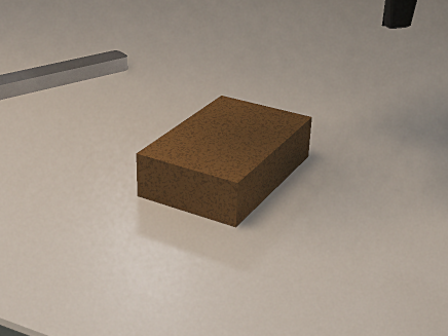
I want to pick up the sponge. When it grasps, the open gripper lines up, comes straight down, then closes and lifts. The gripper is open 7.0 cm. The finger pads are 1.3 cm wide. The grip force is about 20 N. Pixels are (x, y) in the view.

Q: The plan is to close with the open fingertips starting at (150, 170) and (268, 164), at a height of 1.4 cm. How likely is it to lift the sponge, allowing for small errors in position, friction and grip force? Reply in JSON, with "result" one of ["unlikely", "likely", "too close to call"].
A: {"result": "unlikely"}
